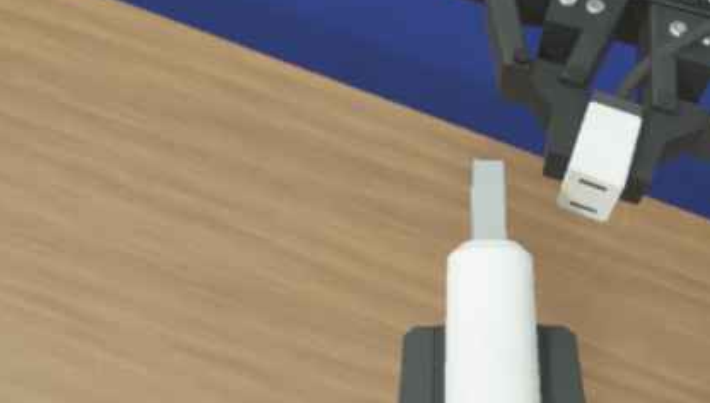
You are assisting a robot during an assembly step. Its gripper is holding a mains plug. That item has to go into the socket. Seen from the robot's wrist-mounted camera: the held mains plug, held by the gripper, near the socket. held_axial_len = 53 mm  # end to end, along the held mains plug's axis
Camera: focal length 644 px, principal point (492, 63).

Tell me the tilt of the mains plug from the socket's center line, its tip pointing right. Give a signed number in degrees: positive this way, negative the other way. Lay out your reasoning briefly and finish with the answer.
Tip at (486, 173)
30 mm back along its center line: (488, 315)
If it were straight, that would be at (432, 304)
The difference has a component of 56.8 px right
At about 5.2 px/mm, that's 56.8 / 5.2 = 10.9 mm
Its tail end leans asin(10.9 / 30) = 21° that way, so its tip points left
Answer: -21

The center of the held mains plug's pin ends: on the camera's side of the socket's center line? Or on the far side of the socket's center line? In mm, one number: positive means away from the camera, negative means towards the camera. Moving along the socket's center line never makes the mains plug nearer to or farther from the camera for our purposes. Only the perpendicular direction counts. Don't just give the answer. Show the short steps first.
Tip at (486, 173), socket at (588, 196)
Gap along the axis ≈ 11.8 mm
Pushed straight in, it lands at (504, 130)
Its miss has a component of 32.9 px towards the camera
Scale that way ≈ 2.04 px/mm
Offset = 32.9 / 2.04 = 16.1 mm
Answer: -16.1

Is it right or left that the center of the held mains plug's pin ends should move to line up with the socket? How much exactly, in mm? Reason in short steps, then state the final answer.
Tip at (486, 173), socket at (588, 196)
Gap along the axis ≈ 11.8 mm
Pushed straight in, it lands at (504, 130)
Its miss has a component of 100.9 px left
Scale that way ≈ 4.24 px/mm
Offset = 100.9 / 4.24 = 23.8 mm
Answer: 23.8 mm right
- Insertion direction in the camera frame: [0.34, -0.74, 0.58]
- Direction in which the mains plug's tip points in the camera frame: [-0.02, -0.81, 0.59]
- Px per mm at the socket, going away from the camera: 1.9
